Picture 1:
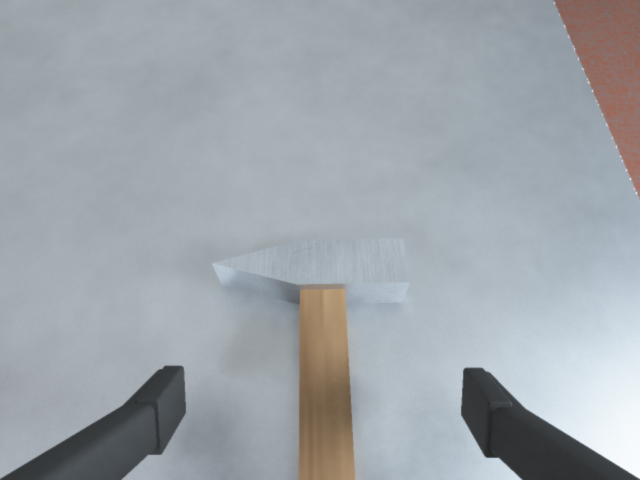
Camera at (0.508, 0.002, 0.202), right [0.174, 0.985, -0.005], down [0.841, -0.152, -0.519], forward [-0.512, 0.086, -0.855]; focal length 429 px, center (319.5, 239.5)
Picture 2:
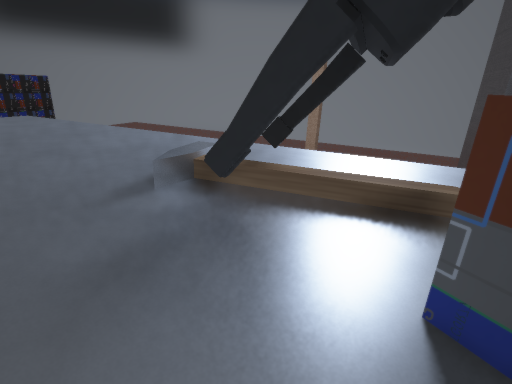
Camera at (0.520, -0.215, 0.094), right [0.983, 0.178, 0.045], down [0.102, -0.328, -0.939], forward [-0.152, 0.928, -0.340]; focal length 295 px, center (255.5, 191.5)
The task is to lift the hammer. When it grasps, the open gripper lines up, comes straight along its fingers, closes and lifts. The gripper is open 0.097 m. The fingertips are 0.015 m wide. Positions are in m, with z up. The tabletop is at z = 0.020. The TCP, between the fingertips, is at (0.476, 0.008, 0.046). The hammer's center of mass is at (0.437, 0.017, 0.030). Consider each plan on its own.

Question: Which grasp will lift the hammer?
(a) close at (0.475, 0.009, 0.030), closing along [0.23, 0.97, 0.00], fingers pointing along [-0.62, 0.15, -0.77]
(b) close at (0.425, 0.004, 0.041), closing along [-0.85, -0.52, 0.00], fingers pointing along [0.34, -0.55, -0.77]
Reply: (a)
